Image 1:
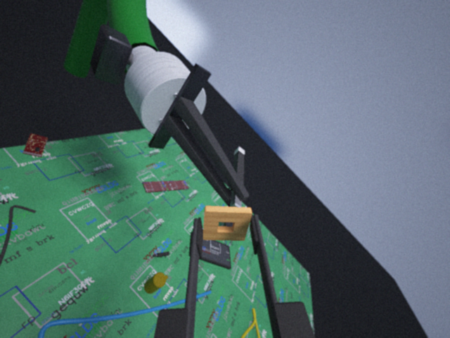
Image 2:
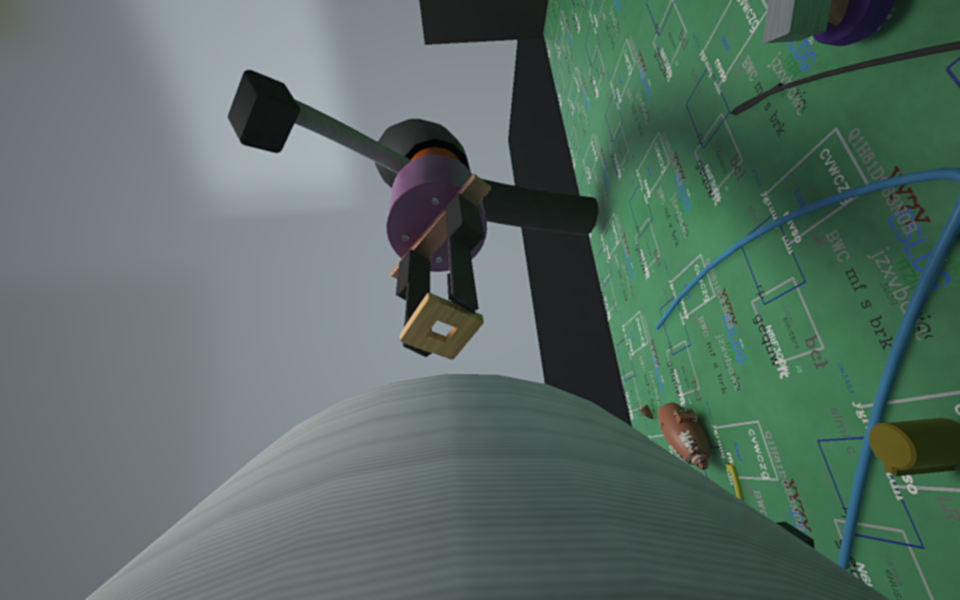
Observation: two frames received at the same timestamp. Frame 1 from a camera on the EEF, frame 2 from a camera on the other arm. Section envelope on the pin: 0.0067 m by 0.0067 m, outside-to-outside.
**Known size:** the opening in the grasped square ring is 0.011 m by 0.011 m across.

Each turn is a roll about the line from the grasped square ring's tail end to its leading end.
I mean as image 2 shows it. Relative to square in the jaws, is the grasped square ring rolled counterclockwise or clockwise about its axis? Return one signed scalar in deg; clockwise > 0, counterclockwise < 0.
-8

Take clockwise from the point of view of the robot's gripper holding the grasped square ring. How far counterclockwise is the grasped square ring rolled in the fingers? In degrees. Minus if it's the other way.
-8

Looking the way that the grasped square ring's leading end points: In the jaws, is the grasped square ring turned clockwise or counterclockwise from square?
Clockwise
